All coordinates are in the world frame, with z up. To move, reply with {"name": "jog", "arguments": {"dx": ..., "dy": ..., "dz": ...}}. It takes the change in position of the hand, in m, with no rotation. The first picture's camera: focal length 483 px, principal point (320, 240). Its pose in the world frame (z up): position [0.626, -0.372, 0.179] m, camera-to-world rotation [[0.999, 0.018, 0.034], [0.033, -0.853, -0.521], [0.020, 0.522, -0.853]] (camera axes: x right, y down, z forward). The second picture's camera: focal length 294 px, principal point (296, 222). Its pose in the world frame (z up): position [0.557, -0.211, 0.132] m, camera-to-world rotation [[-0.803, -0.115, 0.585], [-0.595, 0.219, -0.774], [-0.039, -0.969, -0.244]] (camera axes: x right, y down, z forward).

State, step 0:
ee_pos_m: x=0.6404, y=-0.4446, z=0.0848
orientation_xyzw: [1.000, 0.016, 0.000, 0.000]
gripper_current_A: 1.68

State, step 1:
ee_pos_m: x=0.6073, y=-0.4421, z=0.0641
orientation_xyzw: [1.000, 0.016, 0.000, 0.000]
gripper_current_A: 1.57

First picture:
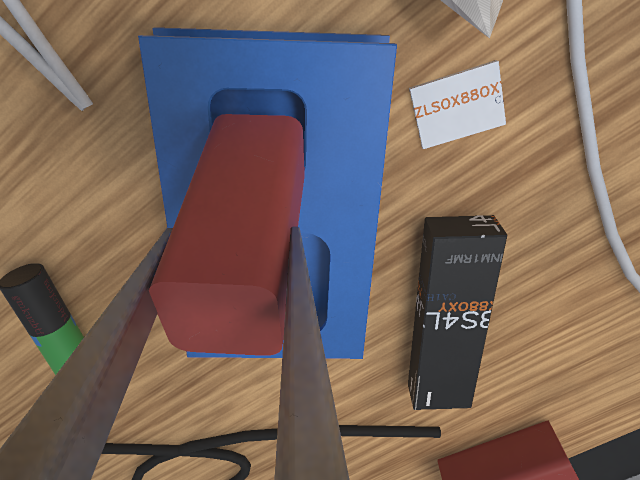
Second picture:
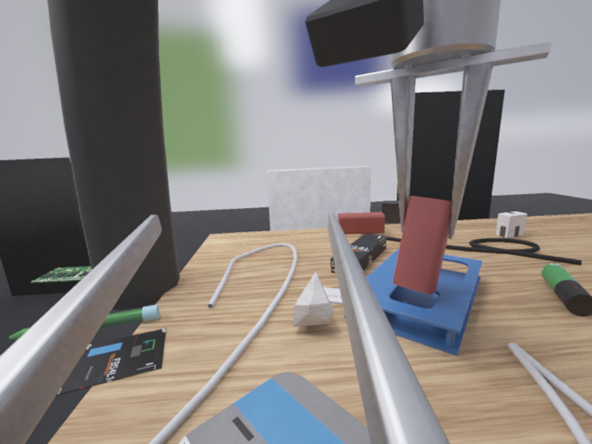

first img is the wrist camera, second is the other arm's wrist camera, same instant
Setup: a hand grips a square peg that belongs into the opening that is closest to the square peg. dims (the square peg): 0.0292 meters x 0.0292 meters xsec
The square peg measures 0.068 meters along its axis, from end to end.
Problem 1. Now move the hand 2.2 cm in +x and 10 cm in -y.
{"name": "jog", "arguments": {"dx": 0.0220, "dy": -0.1000, "dz": 0.0000}}
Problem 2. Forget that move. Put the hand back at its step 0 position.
{"name": "jog", "arguments": {"dx": 0.0331, "dy": -0.0025, "dz": 0.0207}}
